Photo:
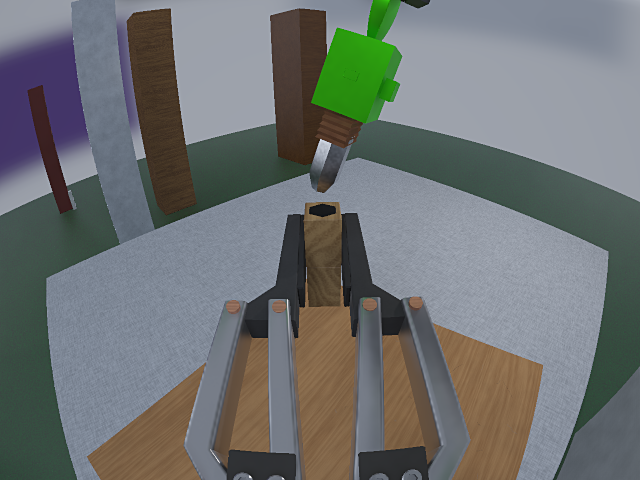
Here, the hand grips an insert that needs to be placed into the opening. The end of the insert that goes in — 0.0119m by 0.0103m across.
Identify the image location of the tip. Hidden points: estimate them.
(319, 189)
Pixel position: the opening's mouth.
(322, 210)
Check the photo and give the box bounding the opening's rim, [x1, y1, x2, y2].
[308, 203, 336, 216]
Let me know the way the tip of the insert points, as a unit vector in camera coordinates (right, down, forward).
[-0.31, 0.81, 0.51]
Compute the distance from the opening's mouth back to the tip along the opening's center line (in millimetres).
8 mm
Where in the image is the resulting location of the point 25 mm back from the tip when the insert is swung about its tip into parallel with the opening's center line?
(317, 125)
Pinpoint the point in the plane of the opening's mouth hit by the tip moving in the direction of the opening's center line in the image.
(319, 208)
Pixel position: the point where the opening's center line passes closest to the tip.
(322, 190)
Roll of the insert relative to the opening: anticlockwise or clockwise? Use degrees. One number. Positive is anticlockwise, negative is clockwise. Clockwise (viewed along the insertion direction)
-21
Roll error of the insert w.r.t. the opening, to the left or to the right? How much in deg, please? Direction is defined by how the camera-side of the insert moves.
Left, 21°
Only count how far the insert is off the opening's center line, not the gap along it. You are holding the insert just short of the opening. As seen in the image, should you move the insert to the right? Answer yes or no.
Yes
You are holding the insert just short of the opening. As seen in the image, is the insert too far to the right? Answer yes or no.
No
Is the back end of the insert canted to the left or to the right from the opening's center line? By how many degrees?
Right, 19°
